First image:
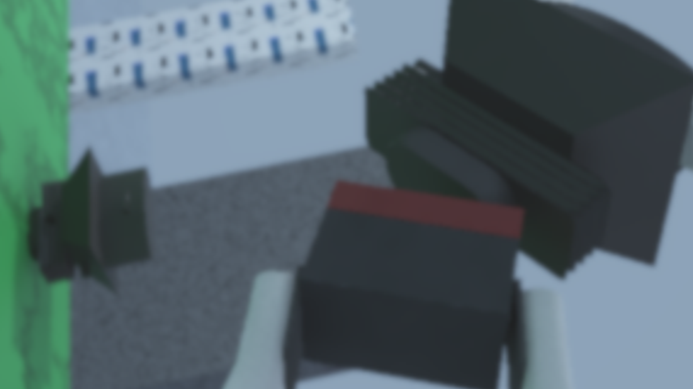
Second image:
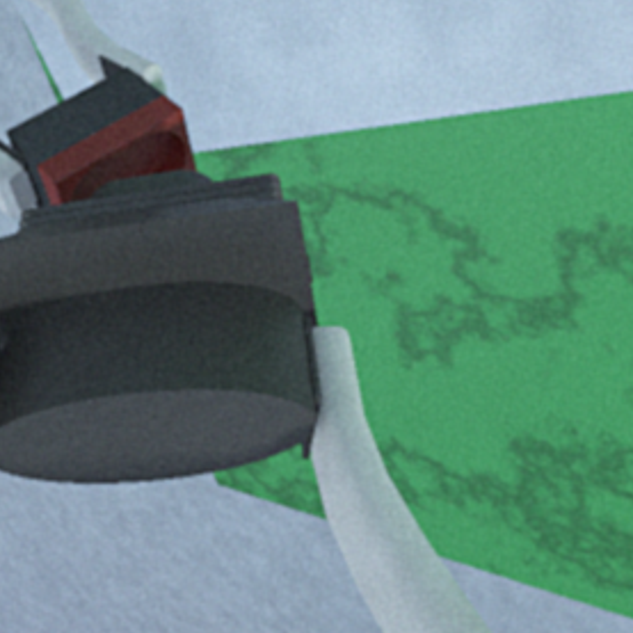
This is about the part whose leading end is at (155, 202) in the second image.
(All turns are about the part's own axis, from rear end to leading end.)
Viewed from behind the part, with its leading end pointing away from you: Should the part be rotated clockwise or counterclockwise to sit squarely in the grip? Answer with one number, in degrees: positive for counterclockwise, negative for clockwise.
-14.4

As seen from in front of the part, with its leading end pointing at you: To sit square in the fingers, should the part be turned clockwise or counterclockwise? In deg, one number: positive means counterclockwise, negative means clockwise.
14.4

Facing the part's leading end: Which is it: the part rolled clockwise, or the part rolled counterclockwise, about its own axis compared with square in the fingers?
Clockwise
